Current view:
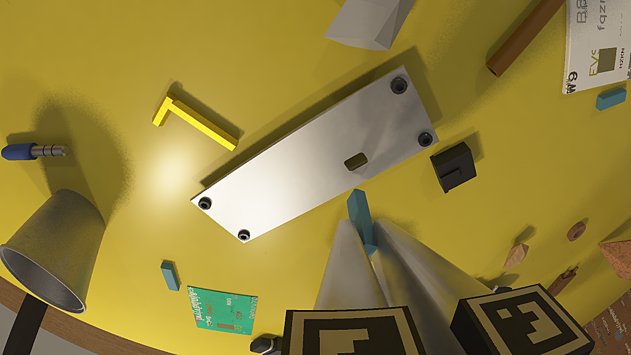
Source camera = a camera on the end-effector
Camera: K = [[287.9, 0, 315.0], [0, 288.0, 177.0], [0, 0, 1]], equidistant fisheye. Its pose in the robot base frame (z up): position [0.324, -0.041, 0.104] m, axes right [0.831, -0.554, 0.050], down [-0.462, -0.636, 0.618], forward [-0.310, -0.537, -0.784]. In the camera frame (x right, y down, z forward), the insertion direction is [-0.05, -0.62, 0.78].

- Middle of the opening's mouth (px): (356, 161)
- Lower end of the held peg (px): (355, 196)
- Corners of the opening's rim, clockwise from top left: (342, 162), (362, 151), (369, 161), (350, 172)
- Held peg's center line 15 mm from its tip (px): (360, 222)
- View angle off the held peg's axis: 41°
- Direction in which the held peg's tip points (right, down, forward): [-0.02, -0.59, 0.81]
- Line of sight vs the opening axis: 37°
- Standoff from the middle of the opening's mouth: 8.5 mm
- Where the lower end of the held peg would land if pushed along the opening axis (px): (352, 183)
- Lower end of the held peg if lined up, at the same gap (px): (359, 174)
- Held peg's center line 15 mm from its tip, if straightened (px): (361, 223)
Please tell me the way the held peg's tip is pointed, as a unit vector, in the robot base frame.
[0.00, -0.05, -1.00]
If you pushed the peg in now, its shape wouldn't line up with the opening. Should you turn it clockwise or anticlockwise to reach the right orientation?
Turn it clockwise.
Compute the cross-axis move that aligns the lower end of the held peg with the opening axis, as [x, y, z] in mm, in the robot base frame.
[6.9, 9.5, 0.0]
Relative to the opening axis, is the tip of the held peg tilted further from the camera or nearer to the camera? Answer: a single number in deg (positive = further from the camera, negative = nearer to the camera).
+3
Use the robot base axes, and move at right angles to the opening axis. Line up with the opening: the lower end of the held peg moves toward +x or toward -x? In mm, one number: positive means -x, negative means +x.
-6.9
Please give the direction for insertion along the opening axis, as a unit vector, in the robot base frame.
[0.00, 0.00, -1.00]
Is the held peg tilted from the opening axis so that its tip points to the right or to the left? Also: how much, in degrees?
Right, 1°
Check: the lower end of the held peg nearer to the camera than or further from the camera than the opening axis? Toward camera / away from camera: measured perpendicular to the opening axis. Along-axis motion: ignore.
Further
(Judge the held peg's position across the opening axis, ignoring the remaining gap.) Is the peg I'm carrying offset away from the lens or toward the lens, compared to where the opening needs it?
It's offset away from the lens.
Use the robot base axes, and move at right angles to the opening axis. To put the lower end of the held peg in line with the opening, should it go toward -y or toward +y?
+y
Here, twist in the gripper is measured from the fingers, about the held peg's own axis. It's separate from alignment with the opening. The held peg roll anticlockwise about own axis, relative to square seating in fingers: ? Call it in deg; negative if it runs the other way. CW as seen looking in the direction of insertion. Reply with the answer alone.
-23
